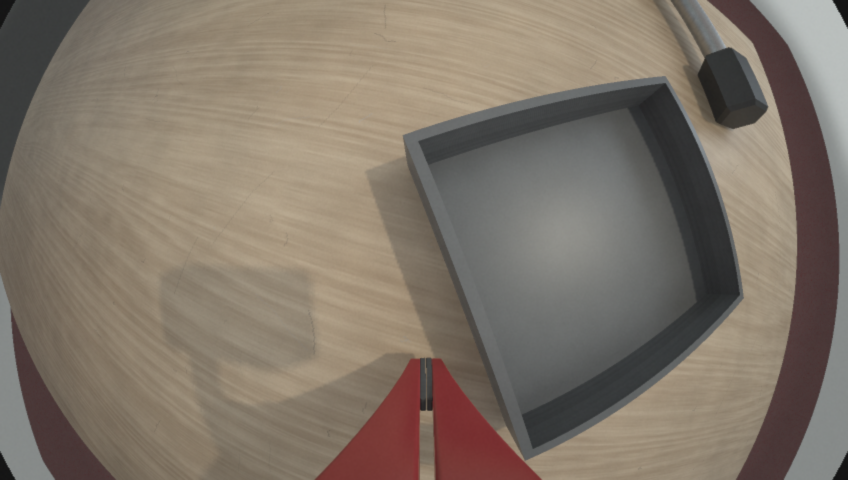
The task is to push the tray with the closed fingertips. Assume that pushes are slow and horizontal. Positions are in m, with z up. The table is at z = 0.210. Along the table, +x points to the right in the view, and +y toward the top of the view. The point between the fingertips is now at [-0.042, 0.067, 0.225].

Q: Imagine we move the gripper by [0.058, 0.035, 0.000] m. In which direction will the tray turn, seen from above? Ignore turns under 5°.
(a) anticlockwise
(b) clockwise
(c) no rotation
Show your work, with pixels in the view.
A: The push goes from [425, 363] to [576, 264].
In the view, it goes mostly right.
The center of mass is at [609, 239]. Projected to the push's height, it's at [617, 238].
The push's line passes through the center of mass.
Pushing right, through the center of mass, slides it with almost no turn.
Answer: c

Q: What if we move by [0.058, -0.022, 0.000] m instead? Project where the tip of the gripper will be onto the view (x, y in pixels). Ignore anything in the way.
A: [568, 402]

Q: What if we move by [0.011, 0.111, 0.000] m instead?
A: [451, 81]

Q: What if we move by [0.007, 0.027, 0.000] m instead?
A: [446, 290]
